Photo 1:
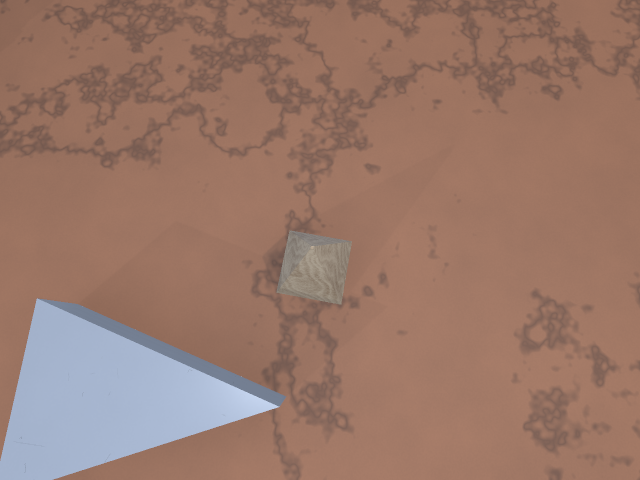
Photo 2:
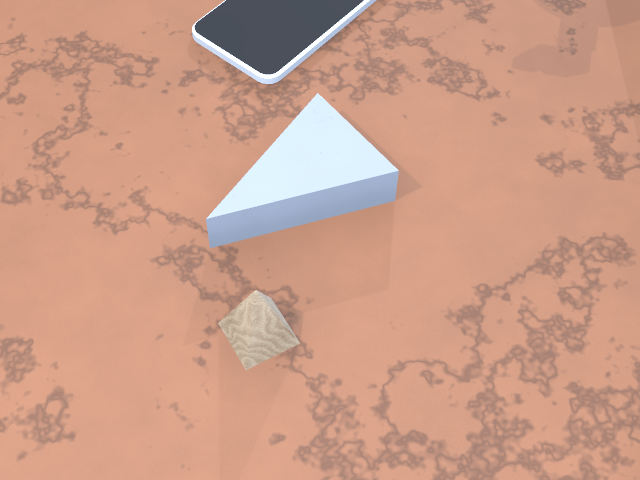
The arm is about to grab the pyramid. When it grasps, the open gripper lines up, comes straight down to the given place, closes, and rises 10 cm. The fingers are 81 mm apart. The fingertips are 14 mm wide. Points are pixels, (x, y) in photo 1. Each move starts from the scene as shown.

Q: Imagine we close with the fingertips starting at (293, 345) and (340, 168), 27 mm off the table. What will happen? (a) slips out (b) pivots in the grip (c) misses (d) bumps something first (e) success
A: e

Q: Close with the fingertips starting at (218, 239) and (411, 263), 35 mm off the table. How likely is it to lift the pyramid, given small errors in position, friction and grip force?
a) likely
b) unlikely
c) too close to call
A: a

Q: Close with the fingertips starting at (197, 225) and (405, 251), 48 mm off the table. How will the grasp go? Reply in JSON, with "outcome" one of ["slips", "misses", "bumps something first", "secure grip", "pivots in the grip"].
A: {"outcome": "misses"}

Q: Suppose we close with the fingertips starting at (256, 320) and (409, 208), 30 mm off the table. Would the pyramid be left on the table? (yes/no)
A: yes

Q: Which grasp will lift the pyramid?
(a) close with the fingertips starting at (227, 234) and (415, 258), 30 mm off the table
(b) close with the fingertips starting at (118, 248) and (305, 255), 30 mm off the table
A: (a)

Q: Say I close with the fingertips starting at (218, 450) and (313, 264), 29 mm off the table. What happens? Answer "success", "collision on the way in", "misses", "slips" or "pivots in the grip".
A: collision on the way in
